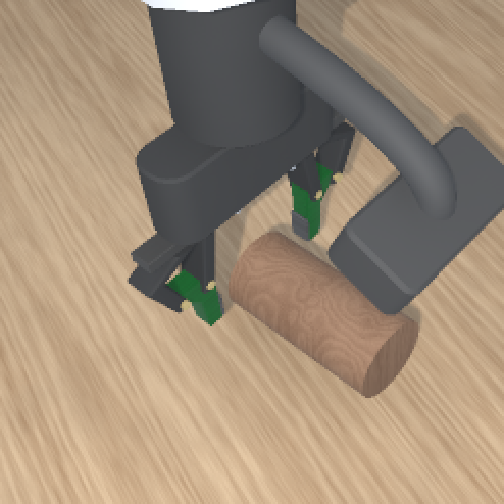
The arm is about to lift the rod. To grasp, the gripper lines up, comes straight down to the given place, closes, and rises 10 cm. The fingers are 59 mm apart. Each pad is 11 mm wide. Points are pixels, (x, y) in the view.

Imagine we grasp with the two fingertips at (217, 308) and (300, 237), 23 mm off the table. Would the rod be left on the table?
No
